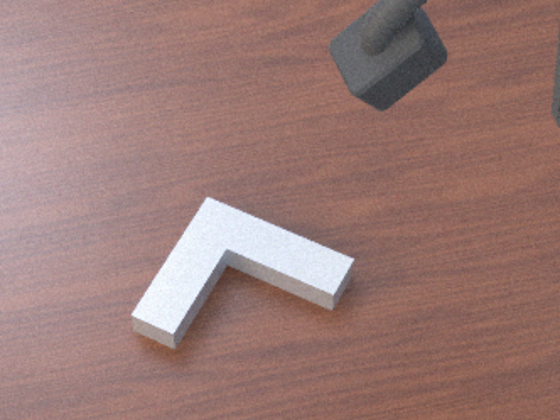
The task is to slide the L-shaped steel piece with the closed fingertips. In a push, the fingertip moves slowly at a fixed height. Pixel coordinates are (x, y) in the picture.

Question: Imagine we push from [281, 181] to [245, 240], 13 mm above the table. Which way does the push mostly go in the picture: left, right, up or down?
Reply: down

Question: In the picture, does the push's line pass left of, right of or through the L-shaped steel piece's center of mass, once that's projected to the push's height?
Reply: Through it

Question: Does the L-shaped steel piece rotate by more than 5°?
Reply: No.
